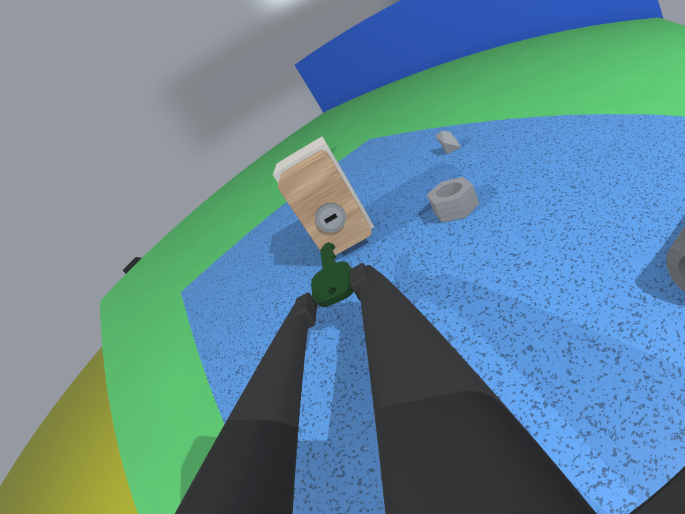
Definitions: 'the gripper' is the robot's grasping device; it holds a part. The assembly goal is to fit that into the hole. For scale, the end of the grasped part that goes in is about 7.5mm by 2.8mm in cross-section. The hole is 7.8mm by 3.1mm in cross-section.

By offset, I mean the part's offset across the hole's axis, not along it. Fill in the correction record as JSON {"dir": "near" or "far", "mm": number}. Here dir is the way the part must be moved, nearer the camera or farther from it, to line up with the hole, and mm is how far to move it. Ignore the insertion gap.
{"dir": "near", "mm": 2.7}

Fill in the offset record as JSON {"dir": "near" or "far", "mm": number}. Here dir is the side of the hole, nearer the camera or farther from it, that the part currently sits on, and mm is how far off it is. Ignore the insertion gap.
{"dir": "far", "mm": 2.7}

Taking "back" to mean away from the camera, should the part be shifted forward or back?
forward

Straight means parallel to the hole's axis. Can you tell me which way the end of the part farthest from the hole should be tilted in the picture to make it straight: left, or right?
Right

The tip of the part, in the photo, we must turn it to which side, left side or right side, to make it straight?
left

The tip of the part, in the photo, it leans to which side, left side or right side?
right

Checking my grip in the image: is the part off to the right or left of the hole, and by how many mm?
Left, 4.7 mm

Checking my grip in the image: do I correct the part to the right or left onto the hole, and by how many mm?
Right, 4.7 mm

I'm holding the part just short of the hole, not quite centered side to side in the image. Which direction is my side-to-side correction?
Rightward.

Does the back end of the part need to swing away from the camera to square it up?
No

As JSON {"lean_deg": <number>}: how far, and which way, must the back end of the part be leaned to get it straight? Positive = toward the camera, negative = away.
{"lean_deg": 12}

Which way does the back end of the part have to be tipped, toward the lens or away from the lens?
Toward the lens
